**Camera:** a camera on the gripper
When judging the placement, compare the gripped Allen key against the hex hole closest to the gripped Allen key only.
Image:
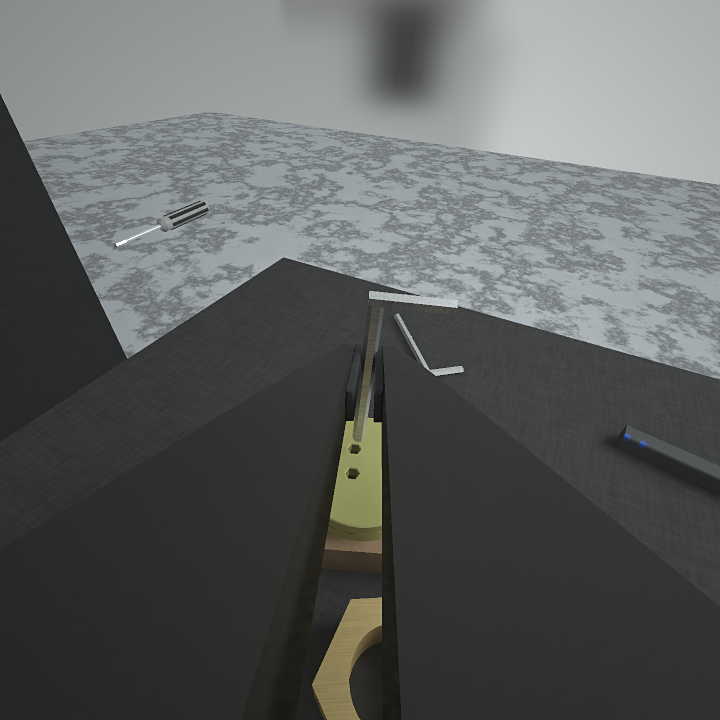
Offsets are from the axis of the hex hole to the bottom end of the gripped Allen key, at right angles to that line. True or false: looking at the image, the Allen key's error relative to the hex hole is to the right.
True

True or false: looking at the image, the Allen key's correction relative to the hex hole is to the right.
False

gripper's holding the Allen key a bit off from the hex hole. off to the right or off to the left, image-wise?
to the right

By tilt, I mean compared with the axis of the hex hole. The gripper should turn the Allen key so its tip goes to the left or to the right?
So the tip goes to the right.

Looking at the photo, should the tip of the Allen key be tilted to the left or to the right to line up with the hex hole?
To the right.

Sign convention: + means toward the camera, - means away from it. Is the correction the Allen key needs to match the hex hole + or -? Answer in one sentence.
The correction is -.

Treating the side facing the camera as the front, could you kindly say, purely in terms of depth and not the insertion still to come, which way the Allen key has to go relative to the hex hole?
Toward the back
